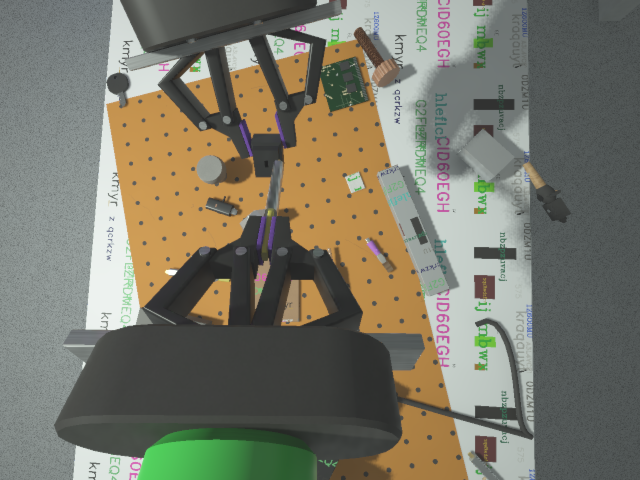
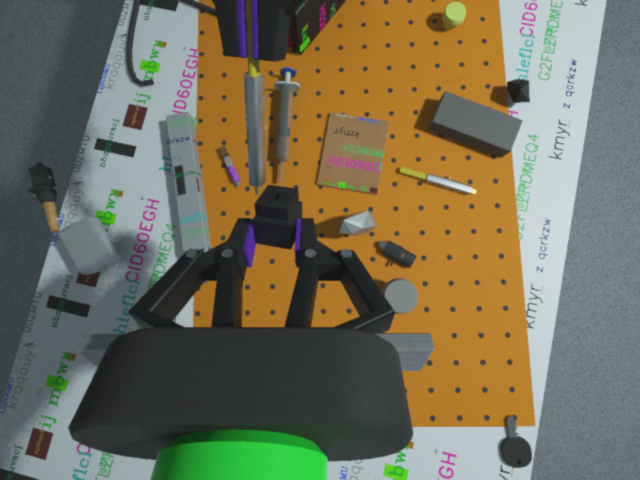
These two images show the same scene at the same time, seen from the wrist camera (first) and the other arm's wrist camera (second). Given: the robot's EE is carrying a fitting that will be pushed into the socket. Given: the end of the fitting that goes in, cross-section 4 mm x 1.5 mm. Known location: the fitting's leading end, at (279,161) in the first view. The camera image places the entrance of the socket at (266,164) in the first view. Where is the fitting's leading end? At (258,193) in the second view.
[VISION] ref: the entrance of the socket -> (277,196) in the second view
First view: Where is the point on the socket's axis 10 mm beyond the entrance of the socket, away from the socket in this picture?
(264,172)
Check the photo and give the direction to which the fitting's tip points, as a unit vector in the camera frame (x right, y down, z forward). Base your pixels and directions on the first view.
[0.00, -0.72, 0.69]
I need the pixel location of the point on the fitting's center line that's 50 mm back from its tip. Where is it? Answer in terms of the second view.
(254,71)
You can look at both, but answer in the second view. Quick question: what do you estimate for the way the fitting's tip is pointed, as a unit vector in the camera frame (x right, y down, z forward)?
[-0.08, 0.82, 0.56]
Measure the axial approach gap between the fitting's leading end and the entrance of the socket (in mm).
1.5 mm
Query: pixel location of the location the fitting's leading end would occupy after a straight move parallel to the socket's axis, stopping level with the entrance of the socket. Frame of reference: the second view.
(258,196)
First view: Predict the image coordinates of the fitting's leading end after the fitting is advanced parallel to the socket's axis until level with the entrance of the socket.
(279,160)
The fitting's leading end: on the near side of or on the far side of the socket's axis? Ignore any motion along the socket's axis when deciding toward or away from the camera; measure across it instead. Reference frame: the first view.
near side
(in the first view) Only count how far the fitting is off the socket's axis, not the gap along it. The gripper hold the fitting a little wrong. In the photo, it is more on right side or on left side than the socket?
Right side
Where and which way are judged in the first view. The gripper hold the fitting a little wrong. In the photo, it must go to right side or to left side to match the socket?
Left side
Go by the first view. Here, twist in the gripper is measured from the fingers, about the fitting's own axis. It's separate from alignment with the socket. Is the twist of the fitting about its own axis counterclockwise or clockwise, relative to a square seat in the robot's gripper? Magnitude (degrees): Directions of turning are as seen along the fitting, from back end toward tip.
Can't tell exactly from this view: probably between 16° clockwise and 23° counterclockwise. A closer look or another angle would help.
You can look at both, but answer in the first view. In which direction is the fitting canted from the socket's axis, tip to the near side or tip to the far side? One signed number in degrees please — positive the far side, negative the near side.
-6
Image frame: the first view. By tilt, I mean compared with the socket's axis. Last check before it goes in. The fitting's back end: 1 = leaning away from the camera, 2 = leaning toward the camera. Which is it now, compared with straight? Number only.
1
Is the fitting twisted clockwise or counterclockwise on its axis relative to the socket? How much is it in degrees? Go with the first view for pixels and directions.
Unclear from this view: probably between 30° clockwise and 9° counterclockwise. A closer look or another angle would help.
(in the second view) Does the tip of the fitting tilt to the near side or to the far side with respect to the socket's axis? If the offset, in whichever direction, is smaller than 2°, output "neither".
near side
